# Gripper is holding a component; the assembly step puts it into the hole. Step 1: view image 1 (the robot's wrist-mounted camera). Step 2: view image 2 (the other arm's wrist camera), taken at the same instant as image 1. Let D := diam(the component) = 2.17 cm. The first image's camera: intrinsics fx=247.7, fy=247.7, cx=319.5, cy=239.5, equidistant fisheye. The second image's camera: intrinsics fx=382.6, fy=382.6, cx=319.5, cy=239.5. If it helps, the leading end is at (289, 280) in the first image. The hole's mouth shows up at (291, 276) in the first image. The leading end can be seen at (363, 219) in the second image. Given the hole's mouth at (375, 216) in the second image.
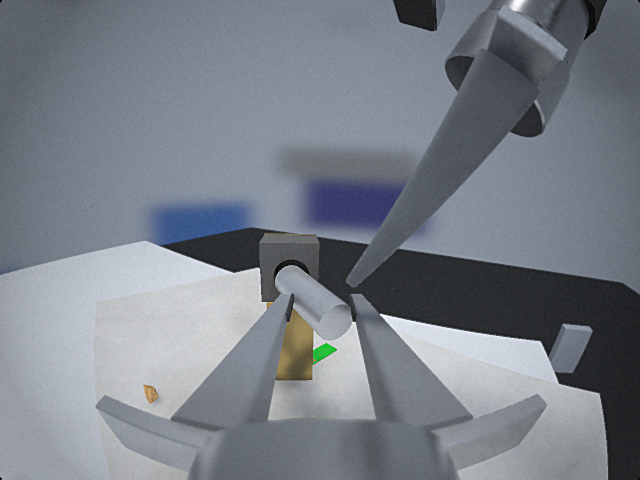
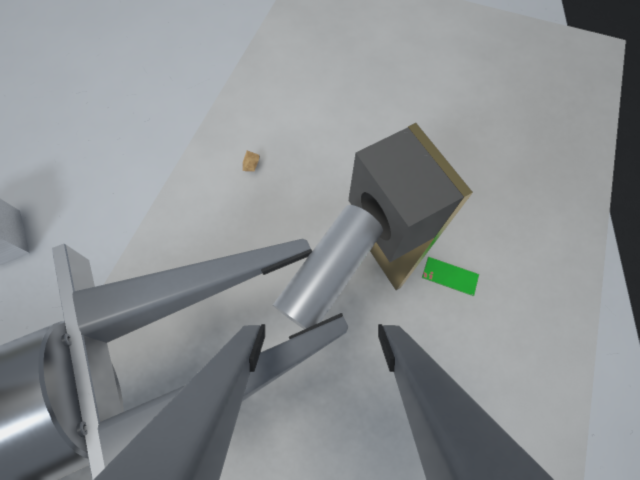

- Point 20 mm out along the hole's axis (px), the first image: (291, 288)
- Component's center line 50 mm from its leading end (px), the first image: (328, 316)
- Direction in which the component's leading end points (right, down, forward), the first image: [-0.51, -0.25, 0.82]
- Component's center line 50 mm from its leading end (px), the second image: (302, 305)
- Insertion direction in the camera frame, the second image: [0.87, -0.46, 0.19]
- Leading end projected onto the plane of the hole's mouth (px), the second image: (373, 214)
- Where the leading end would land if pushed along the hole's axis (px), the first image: (289, 276)
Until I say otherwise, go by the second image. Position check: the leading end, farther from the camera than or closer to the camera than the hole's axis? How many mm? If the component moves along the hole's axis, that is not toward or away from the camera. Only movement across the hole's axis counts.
0 mm
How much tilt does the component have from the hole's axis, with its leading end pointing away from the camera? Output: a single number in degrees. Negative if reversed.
+6
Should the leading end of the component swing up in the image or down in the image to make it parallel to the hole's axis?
Down
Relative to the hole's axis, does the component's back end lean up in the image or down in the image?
Down
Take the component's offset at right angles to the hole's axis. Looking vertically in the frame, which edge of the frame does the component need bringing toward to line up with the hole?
The bottom edge
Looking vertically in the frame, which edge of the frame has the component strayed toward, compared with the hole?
The top edge
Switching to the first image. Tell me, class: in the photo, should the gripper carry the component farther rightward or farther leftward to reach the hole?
It should carry it farther rightward.
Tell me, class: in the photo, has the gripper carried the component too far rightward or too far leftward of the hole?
It has carried it too far leftward.
